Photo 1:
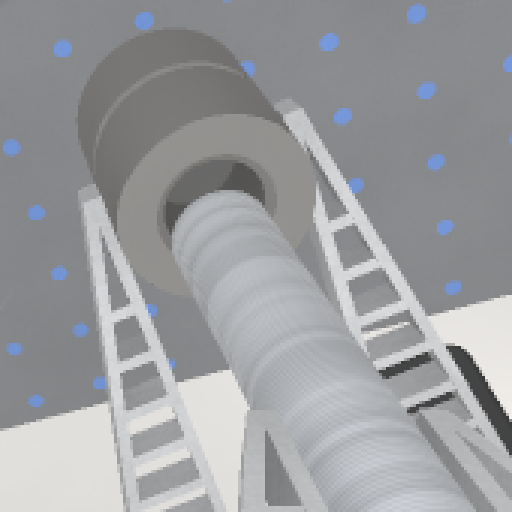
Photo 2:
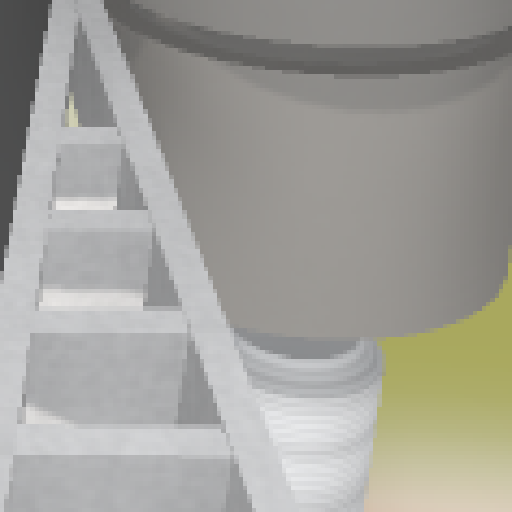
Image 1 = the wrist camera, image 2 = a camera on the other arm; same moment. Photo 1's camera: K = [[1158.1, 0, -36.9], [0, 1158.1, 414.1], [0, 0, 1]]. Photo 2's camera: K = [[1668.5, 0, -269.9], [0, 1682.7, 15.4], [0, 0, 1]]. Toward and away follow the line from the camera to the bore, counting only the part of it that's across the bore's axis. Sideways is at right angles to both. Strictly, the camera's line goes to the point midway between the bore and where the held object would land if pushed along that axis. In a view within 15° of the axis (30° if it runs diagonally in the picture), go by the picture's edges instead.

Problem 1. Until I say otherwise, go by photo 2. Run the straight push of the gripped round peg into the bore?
No. Move the gripped round peg 0.08 cm to the left and 0.31 cm toward the viewer. Then push it straight in.
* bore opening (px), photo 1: (216, 210)
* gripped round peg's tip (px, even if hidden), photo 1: (216, 229)
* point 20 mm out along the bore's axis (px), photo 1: (255, 280)
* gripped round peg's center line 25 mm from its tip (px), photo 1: (270, 320)
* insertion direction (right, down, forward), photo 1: [-0.08, -0.60, 0.80]
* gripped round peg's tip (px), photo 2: (293, 324)
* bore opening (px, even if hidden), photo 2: (290, 235)
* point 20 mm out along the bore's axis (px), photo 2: (270, 466)
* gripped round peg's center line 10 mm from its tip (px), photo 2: (280, 433)
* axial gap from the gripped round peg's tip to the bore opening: 0.91 cm
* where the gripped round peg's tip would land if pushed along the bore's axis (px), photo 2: (303, 218)
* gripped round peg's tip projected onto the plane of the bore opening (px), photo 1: (200, 200)
